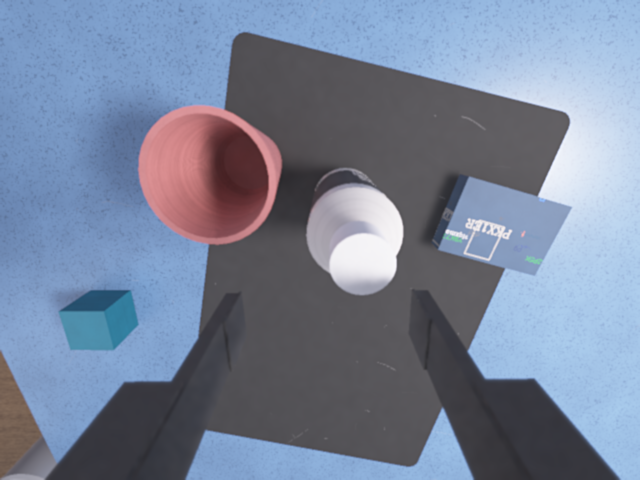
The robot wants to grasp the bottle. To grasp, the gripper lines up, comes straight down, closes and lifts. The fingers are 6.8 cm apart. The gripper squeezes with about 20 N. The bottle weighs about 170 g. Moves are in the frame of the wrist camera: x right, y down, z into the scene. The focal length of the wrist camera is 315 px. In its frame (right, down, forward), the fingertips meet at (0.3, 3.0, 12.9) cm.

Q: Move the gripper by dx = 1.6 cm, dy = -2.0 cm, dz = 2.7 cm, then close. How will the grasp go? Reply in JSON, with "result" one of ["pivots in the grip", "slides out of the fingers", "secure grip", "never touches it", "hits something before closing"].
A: {"result": "secure grip"}
